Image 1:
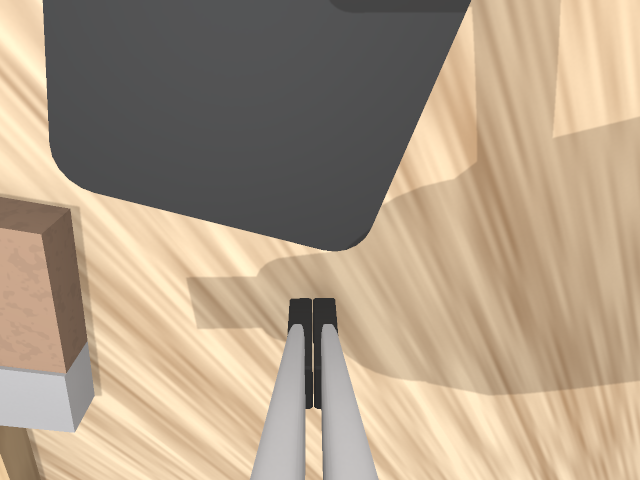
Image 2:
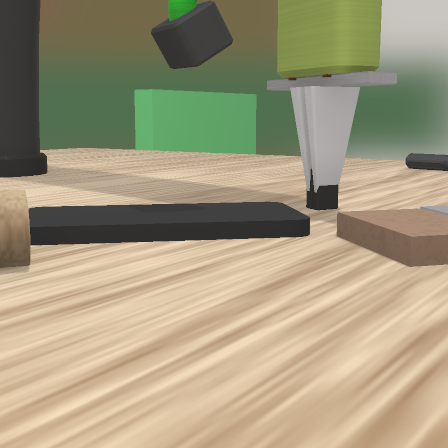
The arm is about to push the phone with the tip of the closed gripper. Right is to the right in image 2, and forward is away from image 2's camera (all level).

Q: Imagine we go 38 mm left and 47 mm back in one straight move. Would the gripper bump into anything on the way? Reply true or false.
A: true
